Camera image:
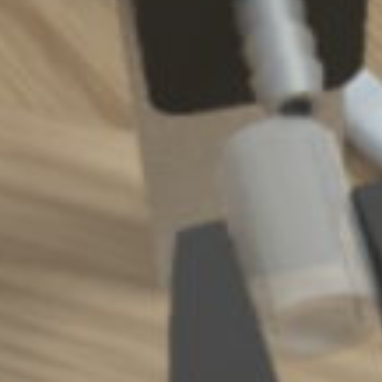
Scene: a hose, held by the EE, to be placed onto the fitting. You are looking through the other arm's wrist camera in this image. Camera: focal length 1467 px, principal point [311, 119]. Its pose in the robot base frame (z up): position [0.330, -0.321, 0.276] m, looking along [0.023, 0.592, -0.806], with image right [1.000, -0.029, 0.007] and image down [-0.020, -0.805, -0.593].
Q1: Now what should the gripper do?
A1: Move the hose 4.0 mm to the right and 4.0 mm further from the camera. Then guide it straight on.
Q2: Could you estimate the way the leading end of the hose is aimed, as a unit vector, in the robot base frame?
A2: [-0.19, 0.98, 0.00]
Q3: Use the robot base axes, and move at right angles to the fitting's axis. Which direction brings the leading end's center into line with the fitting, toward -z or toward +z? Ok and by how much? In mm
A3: -z, 3.4 mm
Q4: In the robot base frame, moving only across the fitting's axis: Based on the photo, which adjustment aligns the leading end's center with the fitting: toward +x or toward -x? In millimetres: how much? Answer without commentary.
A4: +x, 4.5 mm
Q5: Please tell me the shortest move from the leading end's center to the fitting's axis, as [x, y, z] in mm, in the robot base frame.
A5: [4.5, 0.8, -3.4]
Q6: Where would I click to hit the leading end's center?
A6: [274, 153]
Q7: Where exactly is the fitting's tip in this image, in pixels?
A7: [295, 109]
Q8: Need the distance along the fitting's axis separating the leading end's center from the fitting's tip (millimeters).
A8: 8.8 mm
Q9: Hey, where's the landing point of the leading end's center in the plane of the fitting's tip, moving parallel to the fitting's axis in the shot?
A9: [261, 100]
